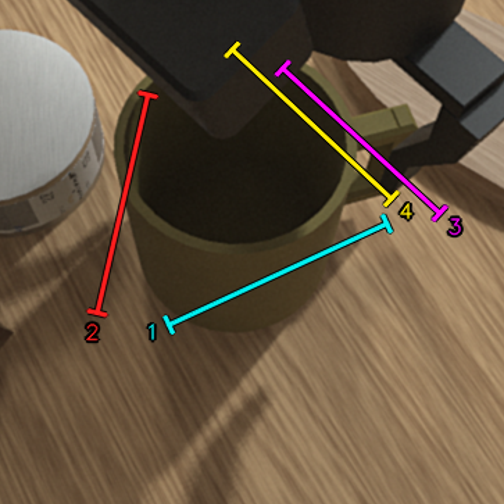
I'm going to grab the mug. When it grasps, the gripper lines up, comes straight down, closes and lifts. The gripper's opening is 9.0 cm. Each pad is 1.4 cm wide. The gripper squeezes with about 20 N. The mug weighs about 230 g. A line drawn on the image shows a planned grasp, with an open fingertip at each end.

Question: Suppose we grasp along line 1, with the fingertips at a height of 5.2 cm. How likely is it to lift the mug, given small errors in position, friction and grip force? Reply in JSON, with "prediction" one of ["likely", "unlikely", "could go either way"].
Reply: {"prediction": "unlikely"}
